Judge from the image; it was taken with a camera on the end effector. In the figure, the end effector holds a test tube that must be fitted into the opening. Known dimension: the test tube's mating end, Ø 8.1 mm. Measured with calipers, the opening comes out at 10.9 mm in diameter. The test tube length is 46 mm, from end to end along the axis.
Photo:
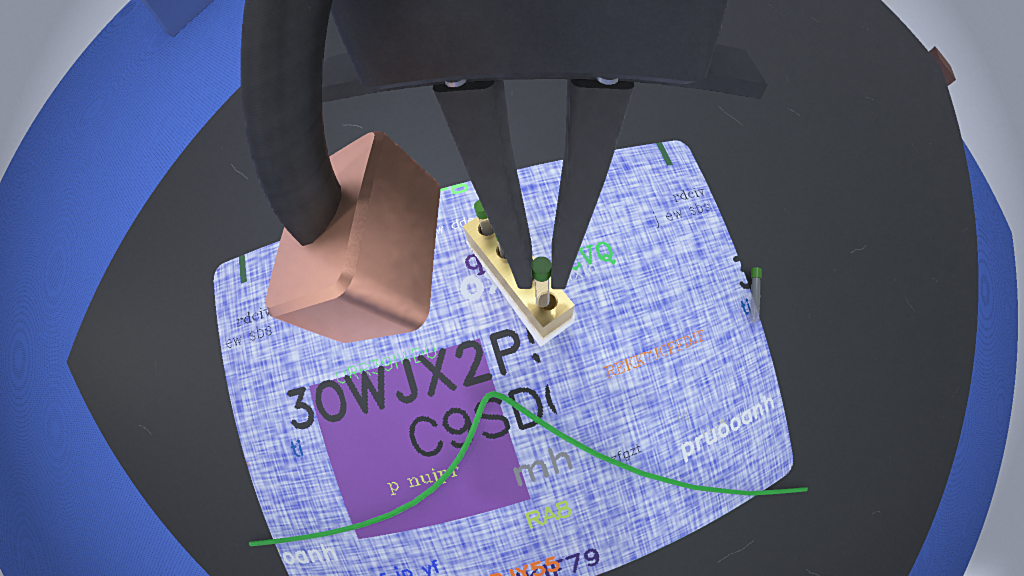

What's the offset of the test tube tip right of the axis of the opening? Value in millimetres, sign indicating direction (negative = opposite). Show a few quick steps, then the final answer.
Tip at (542, 301), opening at (547, 300)
Gap along the axis ≈ 6.2 mm
Pushed straight in, it lands at (542, 305)
Its miss has a component of 5.0 px left
Scale that way ≈ 1.65 px/mm
Offset = 5.0 / 1.65 = 3.0 mm
So: -3.0

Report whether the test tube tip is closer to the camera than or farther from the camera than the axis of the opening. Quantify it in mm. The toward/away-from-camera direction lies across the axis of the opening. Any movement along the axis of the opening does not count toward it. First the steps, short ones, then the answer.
Tip at (542, 301), opening at (547, 300)
Gap along the axis ≈ 6.2 mm
Pushed straight in, it lands at (542, 305)
Its miss has a component of 4.7 px closer to the camera
Scale that way ≈ 1.53 px/mm
Offset = 4.7 / 1.53 = 3.1 mm
So: closer, 3.1 mm
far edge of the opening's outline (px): (547, 292)
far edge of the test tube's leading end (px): (542, 295)
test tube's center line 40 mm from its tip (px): (541, 270)
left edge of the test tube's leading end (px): (536, 301)
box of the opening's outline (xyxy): [538, 292, 556, 309]
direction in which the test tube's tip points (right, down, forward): [0.08, 0.40, 0.91]
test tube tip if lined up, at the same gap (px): (547, 296)
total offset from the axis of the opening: 4.3 mm
